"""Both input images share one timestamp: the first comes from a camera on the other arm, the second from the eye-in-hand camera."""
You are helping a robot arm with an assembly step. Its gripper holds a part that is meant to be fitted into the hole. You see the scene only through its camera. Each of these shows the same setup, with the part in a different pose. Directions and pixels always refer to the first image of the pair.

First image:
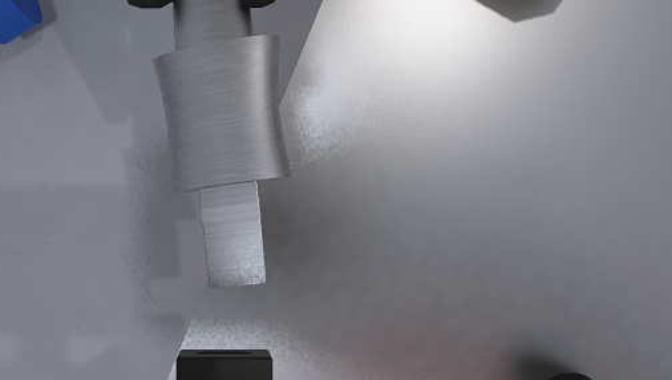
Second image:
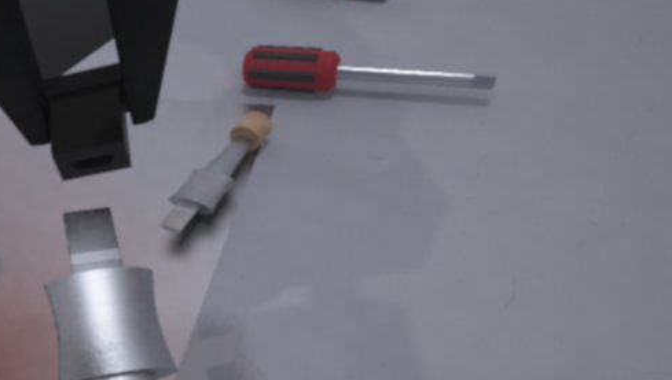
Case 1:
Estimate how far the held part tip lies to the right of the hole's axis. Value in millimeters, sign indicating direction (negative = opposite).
2.6

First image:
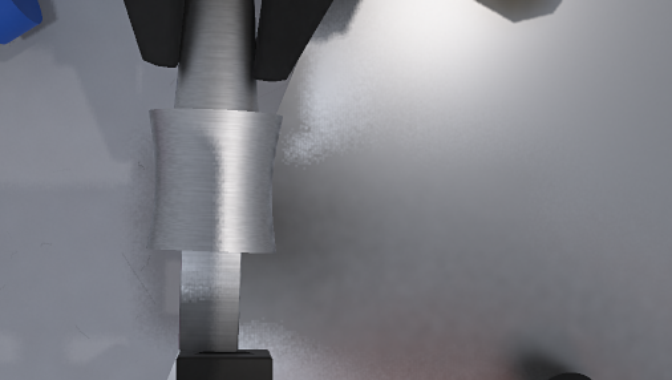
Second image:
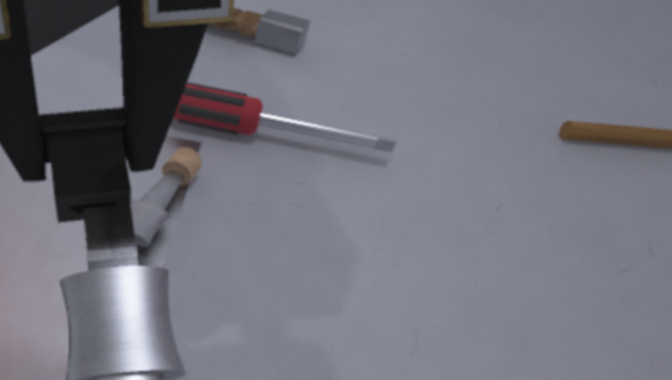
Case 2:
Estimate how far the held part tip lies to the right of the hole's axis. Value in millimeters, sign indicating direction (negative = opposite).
-2.9
